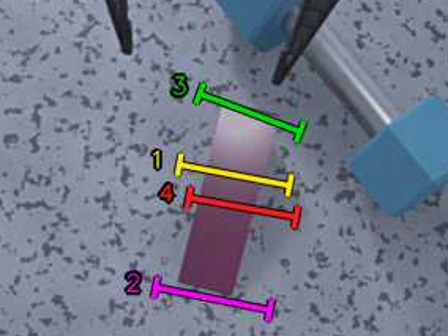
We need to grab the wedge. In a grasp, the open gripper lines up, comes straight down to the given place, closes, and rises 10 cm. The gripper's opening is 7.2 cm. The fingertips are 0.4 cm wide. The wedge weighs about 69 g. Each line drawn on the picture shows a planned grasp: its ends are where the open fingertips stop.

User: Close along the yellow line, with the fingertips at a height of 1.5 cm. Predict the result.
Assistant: It's held firmly, and lifts cleanly.
